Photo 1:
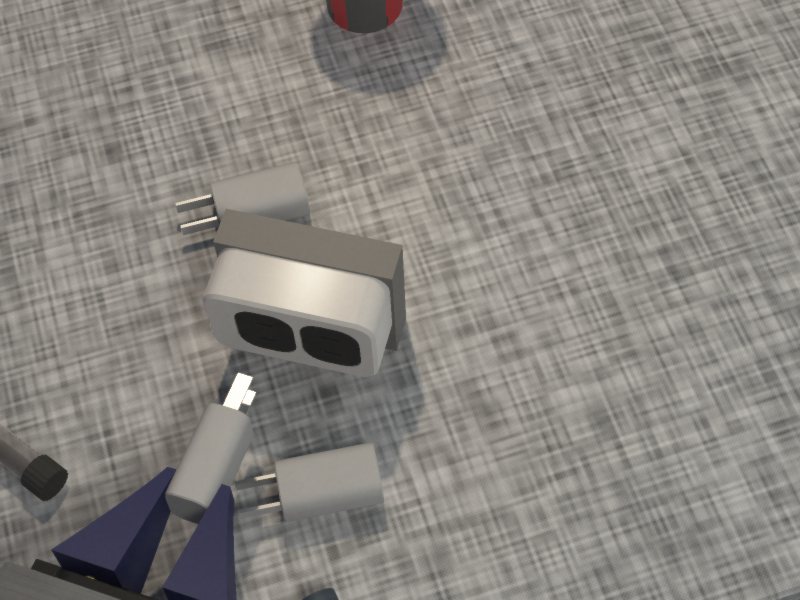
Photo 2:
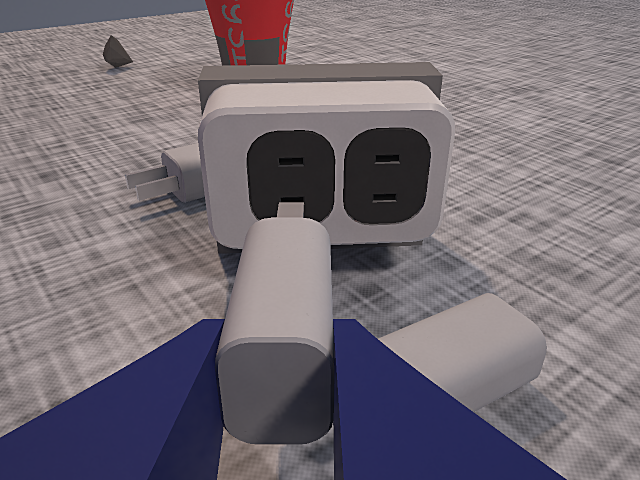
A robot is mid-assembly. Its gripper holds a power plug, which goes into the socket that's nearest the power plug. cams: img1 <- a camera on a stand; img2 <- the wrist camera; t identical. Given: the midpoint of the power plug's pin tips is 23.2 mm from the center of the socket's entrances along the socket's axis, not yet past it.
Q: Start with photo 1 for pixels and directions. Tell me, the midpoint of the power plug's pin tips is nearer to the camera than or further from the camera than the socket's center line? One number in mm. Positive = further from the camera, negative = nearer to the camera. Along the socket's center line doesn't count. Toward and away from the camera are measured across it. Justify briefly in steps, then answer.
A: Photo 1: tip at [247, 382], socket at [265, 332]
Photo 2: tip at [292, 226], socket at [291, 182]
Let g be the gap along the axis, d the offset away from photo 1's camera, and s the offset to the right in photo 1
s ≈ -0.3 mm
In photo 1 it looks 21.7 mm out along the axis: 0.91 g + 0.42 d = 21.7
In photo 2 it looks 11.5 mm out along the axis: 0.44 g + 0.86 d + 0.27 s = 11.5
Solving: g = 23.1 mm, d = 1.7 mm
=> +1.7
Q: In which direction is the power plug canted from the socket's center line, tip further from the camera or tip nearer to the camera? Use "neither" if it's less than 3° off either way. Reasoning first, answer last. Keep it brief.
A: If it were straight, the power plug would be seen about 67° from end-on
It's seen about 66° from end-on
Its tail end leans 67 - 66 = 1° nearer to the camera, so its tip points further from the camera
=> neither
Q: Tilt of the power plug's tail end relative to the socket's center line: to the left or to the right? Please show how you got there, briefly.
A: Tip at [247, 382]
50 mm back along its center line: [198, 489]
If it were straight, that would be at [209, 494]
The difference has a component of 11.4 px to the left
At about 2.56 px/mm, that's 11.4 / 2.56 = 4.5 mm
Its tail end leans asin(4.5 / 50) = 5° that way, so its tip points to the right
=> left
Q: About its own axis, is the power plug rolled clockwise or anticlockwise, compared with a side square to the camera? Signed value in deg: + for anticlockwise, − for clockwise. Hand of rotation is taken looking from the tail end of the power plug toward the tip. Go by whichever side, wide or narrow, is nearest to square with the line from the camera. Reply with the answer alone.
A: +17
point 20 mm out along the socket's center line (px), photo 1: [251, 374]
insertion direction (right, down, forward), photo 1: [0.25, -0.85, 0.47]
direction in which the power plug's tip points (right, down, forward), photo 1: [0.33, -0.80, 0.50]
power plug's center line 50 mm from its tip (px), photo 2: [279, 356]
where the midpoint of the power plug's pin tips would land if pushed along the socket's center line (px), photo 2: [289, 186]
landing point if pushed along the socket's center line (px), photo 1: [264, 334]
